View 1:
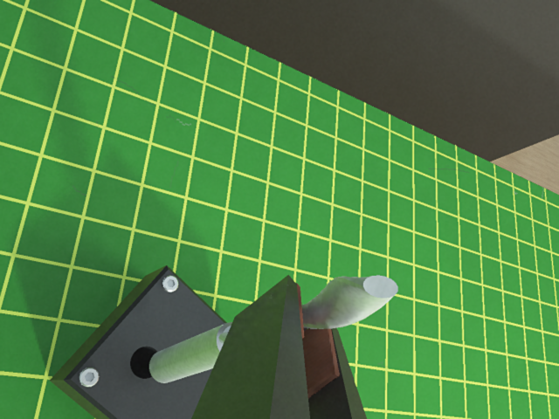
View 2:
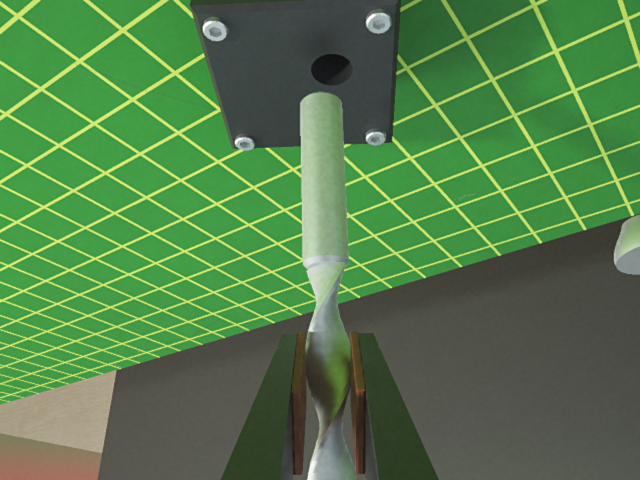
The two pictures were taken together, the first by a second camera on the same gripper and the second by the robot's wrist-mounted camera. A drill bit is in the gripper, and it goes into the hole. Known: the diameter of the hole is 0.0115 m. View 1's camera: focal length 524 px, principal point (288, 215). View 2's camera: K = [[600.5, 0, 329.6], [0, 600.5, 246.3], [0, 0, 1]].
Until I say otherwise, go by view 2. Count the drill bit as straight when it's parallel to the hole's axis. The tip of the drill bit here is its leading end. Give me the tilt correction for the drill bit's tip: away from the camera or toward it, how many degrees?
Away from the camera, 9.2°
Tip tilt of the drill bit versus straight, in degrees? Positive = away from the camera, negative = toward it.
-9.2°
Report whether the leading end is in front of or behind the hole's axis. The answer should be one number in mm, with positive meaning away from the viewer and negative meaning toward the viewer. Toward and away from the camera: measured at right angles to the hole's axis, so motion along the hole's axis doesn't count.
0.1
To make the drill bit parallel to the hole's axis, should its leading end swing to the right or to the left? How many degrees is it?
right, 1.2°
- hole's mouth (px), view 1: (145, 362)
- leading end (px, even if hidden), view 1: (162, 367)
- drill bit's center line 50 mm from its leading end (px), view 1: (241, 338)
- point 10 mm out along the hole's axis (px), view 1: (155, 361)
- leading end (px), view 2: (321, 101)
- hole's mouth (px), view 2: (331, 70)
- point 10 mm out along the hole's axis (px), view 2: (332, 96)
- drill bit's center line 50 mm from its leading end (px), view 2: (326, 281)
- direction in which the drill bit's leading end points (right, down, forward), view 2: [-0.03, -0.93, 0.36]
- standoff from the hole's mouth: 11.5 mm
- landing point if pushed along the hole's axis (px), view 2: (320, 70)
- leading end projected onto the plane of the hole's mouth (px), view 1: (151, 367)
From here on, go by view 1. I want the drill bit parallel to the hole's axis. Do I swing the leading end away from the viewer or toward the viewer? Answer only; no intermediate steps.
away
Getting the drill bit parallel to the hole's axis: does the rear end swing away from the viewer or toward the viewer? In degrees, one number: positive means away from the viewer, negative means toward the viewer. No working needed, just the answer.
-5.8
